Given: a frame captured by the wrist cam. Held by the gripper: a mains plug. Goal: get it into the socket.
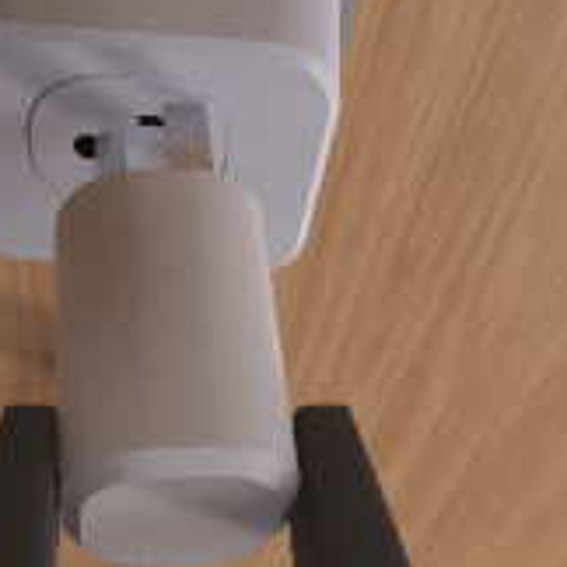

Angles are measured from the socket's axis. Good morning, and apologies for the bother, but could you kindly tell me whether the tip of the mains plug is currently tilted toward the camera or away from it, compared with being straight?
Away

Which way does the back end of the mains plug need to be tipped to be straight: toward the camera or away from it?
The back end needs to be tipped away from the camera.

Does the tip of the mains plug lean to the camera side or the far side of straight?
It leans to the far side, by 2°.

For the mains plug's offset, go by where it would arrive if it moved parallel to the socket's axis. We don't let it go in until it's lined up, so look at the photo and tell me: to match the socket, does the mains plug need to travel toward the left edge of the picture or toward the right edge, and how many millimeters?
Toward the left edge, 3.2 mm

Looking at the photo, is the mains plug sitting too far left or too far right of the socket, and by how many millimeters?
Too far right, 3.2 mm

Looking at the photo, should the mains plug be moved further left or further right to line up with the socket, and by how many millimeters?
Further left, 3.2 mm

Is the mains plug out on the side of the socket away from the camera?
No

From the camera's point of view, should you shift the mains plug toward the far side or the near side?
The far side

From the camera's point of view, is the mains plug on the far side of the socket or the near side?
The near side

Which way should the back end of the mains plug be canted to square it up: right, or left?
It should be canted left.
